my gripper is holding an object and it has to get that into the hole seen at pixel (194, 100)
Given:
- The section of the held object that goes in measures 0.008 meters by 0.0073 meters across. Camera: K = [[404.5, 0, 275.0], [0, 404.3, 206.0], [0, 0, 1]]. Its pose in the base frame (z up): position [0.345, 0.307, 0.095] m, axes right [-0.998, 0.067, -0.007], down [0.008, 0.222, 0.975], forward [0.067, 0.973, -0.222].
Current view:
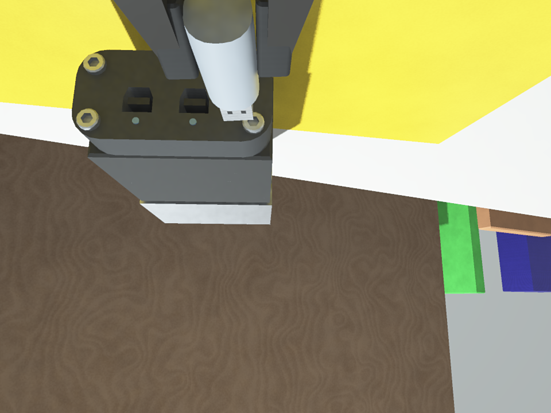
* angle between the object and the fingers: 5.5°
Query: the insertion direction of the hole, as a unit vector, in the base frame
[0.10, 1.00, 0.00]
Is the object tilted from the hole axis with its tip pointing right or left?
right
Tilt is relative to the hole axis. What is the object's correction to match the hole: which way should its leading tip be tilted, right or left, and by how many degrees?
Left, 2.3 degrees
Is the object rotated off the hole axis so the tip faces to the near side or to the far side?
far side
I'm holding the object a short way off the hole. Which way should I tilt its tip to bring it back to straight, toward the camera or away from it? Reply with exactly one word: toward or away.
toward
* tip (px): (238,108)
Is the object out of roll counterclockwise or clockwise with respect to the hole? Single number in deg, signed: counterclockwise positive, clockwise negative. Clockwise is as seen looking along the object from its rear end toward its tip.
3.1
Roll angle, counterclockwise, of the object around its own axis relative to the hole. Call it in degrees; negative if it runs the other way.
3.1
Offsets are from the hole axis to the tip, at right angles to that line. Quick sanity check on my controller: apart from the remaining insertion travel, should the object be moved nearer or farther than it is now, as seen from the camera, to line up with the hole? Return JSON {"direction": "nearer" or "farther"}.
{"direction": "farther"}
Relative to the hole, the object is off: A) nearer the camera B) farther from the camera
A
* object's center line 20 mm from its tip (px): (230,71)
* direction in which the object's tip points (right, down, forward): [0.00, 0.17, 0.99]
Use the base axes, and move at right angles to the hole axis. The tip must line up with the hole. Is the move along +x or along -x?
+x
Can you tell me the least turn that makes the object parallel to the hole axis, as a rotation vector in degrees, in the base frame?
[3, 0, -2]
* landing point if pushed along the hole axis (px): (239,119)
